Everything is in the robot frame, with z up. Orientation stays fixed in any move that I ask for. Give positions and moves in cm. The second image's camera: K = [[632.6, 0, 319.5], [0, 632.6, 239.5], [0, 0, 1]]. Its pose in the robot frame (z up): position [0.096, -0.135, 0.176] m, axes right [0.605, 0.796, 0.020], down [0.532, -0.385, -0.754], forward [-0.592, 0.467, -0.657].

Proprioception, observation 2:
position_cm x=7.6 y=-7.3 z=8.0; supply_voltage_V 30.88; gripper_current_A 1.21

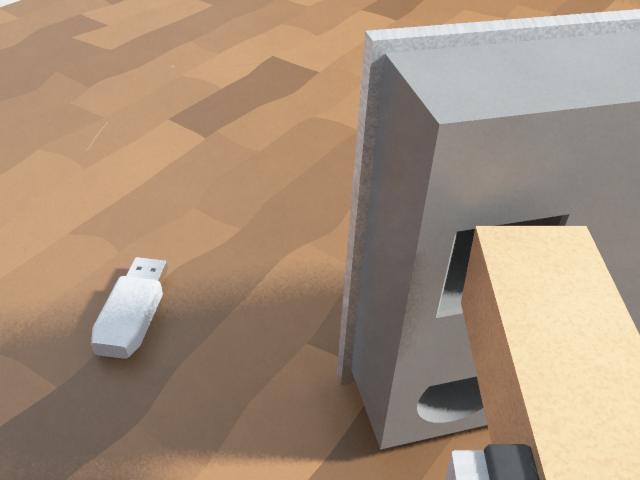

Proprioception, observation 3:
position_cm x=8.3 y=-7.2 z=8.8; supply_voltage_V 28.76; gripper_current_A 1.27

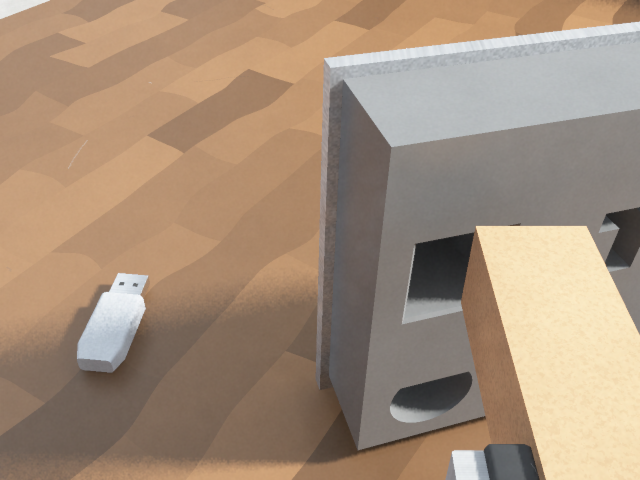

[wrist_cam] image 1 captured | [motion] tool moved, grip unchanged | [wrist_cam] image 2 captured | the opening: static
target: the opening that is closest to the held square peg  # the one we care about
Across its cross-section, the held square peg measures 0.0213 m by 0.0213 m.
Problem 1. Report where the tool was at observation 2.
x=7.6 y=-7.3 z=8.0

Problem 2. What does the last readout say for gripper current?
1.27 A

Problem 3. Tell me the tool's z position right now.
8.8 cm
